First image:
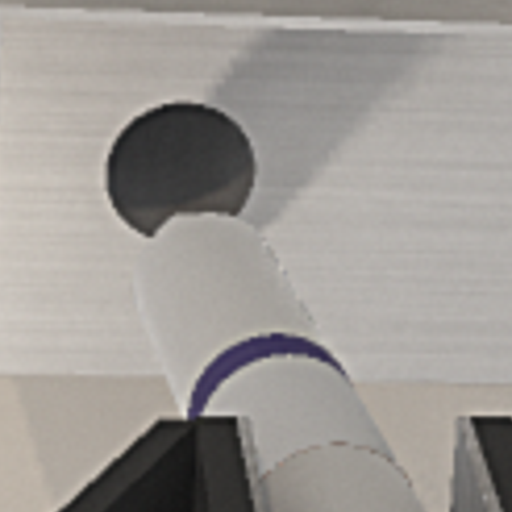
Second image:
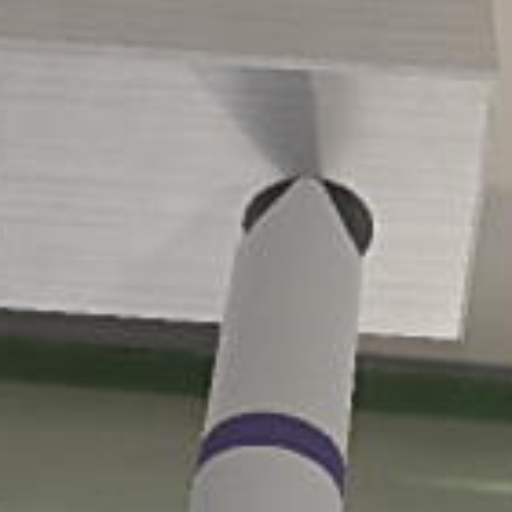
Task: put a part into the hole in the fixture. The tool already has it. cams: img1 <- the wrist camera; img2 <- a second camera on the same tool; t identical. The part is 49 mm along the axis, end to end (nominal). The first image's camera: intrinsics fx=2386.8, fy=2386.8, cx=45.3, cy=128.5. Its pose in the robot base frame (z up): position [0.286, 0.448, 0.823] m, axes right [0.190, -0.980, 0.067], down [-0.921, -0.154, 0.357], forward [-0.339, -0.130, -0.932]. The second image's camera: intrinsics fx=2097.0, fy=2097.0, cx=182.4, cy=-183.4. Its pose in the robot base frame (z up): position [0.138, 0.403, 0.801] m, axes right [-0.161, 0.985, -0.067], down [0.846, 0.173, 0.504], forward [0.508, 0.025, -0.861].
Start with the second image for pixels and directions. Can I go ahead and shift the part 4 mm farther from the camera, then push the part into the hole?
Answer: No. Swing the part's tail end 4.2 degrees right, pivoting on its tip. Then make that move, and guide it straight in.
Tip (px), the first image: (178, 231)
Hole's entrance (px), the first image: (180, 173)
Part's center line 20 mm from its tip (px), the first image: (250, 372)
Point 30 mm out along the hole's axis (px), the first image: (253, 401)
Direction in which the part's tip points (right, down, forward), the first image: [-0.14, -0.34, 0.93]
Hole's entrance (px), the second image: (307, 227)
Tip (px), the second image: (308, 188)
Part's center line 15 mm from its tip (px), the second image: (287, 347)
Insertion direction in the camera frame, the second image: [0.07, -0.50, 0.86]
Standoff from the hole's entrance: 0 mm
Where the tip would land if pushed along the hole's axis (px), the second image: (308, 186)
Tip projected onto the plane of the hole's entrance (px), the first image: (178, 229)
